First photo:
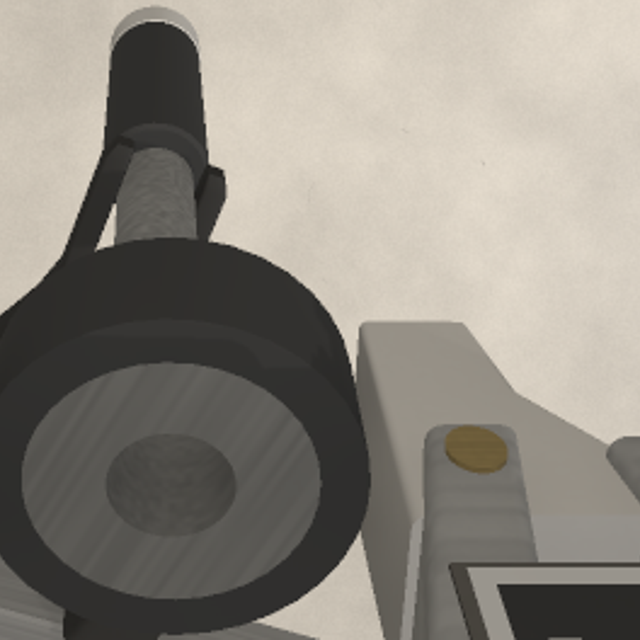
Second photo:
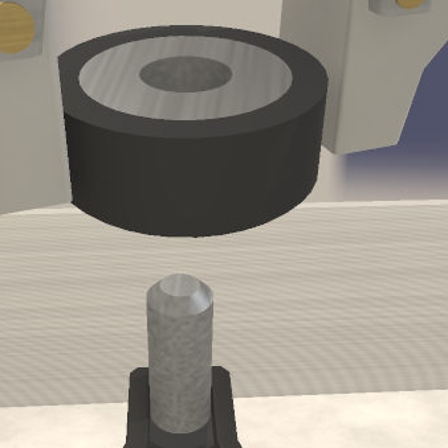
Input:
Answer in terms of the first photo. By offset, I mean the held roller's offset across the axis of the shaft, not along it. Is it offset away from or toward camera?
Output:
Toward
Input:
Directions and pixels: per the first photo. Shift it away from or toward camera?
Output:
Away
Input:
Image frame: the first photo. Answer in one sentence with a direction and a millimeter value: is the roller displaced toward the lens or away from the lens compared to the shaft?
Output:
It is displaced 1.1 mm toward the lens.
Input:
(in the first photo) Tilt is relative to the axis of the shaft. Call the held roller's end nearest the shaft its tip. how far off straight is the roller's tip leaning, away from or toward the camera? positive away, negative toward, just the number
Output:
-1.7°
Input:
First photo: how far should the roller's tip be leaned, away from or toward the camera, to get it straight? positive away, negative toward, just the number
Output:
+1.7°
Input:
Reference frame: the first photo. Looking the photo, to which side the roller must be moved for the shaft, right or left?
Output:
Left
